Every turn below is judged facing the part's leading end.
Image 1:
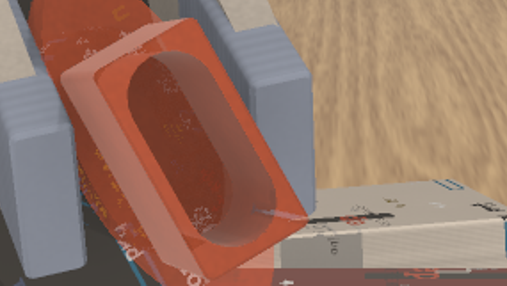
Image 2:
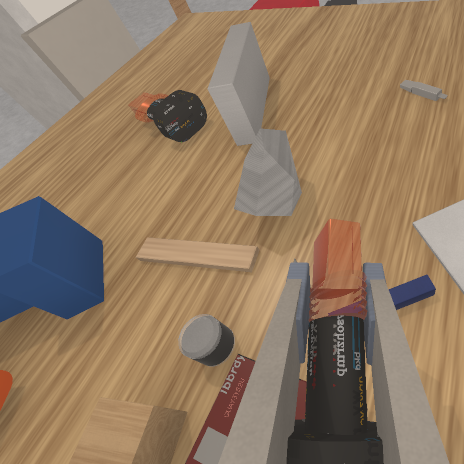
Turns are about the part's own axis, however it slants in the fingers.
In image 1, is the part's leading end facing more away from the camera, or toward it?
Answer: Toward
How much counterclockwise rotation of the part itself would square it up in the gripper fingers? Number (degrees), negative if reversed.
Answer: -17
